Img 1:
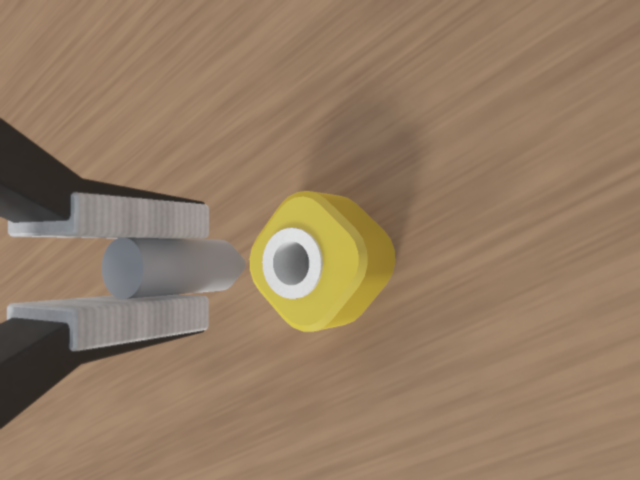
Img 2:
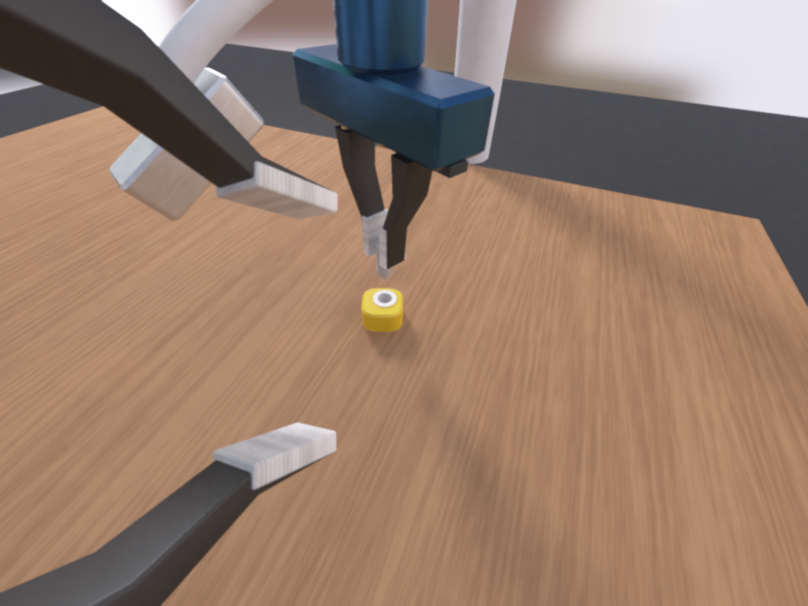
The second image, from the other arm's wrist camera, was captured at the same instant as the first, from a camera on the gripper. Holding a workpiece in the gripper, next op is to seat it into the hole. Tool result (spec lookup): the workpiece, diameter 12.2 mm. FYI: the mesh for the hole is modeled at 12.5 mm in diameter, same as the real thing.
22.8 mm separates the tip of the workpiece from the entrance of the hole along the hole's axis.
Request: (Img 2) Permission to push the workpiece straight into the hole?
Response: Yes. It's lined up and straight, so guide it straight in.
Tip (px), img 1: [238, 264]
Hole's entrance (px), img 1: [290, 263]
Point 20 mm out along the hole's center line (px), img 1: [245, 264]
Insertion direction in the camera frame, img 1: [0.53, 0.02, 0.85]
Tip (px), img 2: [384, 277]
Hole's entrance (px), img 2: [384, 298]
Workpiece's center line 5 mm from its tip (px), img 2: [384, 272]
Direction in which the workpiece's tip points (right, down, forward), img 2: [-0.03, 0.71, 0.70]
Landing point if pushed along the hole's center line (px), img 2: [384, 298]
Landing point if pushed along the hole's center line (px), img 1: [291, 262]
